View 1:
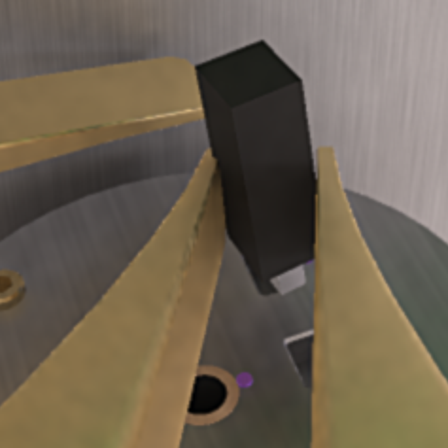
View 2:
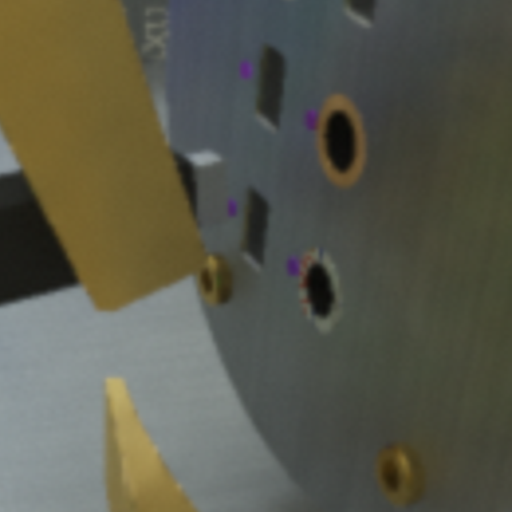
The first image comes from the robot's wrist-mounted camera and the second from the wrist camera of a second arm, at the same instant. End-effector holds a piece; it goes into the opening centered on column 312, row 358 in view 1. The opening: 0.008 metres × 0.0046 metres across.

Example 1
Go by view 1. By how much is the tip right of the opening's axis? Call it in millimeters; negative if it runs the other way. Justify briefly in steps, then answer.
Tip at [281, 274], opening at [312, 358]
Gap along the axis ≈ 4.9 mm
Pushed straight in, it lands at [282, 300]
Its miss has a component of 28.9 px left
Scale that way ≈ 7.7 px/mm
Offset = 28.9 / 7.7 = 3.8 mm
Final answer: -3.8
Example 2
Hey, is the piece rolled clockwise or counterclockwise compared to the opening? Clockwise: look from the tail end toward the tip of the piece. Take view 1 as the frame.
counterclockwise
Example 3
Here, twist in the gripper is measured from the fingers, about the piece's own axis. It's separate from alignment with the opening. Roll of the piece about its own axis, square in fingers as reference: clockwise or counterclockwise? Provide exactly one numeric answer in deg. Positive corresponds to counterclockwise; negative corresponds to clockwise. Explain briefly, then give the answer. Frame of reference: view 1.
Across its tip, its midline runs from [269, 280] to [293, 268]
Square in the fingers, that would run from [267, 275] to [295, 273]
So it's rolled about 28° counterclockwise
Final answer: +28
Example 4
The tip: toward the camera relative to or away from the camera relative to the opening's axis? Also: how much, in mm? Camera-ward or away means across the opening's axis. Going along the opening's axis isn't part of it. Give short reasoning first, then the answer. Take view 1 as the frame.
View 1: tip at [281, 274], opening at [312, 358]
View 2: tip at [219, 185], opening at [270, 87]
Let g be the gap along the axis, d the offset away from view 1's camera, and s the offset to the right in view 1
s ≈ -3.8 mm
In view 1 it looks 10.8 mm out along the axis: 0.64 g + 0.77 d + 0.01 s = 10.8
In view 2 it looks 6.3 mm out along the axis: 0.89 g + 0.32 d + 0.34 s = 6.3
Solving: g = 4.9 mm, d = 10.0 mm
Final answer: away, 10.0 mm
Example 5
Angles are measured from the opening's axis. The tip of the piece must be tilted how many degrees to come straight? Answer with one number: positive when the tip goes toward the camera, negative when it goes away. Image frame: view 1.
-3°
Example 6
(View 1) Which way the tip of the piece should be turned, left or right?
It should be turned to the left.
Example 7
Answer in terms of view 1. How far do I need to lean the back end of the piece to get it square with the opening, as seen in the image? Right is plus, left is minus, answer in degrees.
6°
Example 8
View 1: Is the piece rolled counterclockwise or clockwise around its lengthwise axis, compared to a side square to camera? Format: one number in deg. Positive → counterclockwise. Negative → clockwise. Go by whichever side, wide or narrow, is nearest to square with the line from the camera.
+21
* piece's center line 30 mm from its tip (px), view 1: [250, 91]
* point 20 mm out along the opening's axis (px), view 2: [93, 105]
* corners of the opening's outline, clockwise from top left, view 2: [264, 44], [285, 59], [276, 131], [256, 115]
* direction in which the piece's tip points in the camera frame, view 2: [0.90, -0.23, 0.36]
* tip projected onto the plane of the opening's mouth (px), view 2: [260, 180]
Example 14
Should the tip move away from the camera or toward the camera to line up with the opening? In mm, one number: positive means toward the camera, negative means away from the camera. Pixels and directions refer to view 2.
+4.4
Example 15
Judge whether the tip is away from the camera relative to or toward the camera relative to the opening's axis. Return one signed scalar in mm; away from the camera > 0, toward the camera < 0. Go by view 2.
+4.4
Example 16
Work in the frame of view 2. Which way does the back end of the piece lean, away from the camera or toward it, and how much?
Toward the camera, 2 degrees.
